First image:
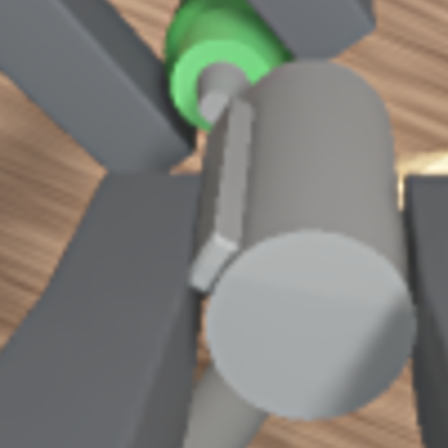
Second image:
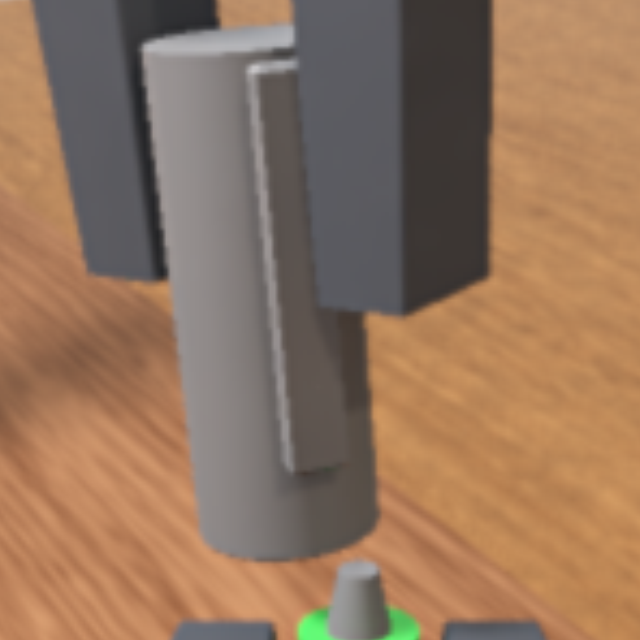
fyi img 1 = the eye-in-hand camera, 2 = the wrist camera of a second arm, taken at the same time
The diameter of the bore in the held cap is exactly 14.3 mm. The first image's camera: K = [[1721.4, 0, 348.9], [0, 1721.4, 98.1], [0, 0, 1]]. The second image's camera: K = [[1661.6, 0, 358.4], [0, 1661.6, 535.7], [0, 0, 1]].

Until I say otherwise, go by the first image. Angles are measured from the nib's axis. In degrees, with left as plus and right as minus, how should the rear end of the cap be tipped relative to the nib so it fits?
+3°
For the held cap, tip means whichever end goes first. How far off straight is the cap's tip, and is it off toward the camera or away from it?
3°, away from the camera
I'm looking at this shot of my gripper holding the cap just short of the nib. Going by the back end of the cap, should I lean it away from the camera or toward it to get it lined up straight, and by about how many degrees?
Away from the camera, 3°
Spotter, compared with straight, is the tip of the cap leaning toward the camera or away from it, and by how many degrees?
Away from the camera, 3°
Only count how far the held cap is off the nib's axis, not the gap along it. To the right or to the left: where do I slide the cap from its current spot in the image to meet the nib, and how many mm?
To the left, 10.7 mm
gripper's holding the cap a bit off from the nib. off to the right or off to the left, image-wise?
to the right
